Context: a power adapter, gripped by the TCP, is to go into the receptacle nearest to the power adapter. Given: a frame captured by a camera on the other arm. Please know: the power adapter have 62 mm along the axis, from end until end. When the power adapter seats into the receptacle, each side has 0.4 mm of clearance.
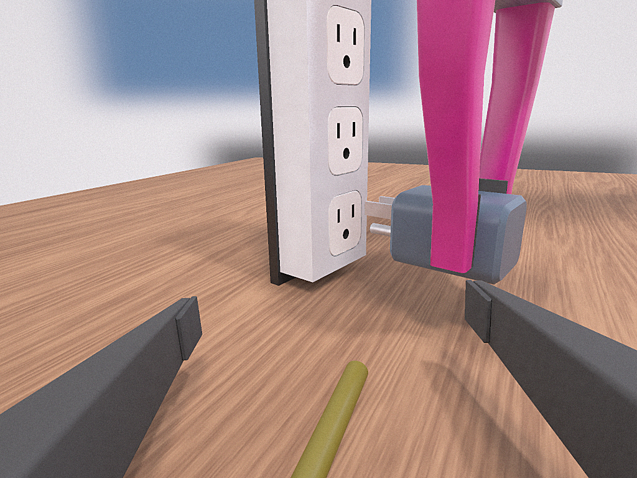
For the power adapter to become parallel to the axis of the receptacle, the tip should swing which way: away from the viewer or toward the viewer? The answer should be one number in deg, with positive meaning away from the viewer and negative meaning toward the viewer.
0
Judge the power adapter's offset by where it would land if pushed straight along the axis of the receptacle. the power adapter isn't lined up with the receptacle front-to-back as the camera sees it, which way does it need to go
back, away from the camera
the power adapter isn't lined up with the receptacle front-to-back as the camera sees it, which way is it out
forward, toward the camera
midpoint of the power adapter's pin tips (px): (372, 215)
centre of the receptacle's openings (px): (345, 223)
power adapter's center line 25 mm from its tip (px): (421, 224)
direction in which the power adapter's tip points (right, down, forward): [-0.77, -0.18, 0.61]
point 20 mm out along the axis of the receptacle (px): (379, 229)
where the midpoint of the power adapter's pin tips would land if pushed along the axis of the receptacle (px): (339, 210)
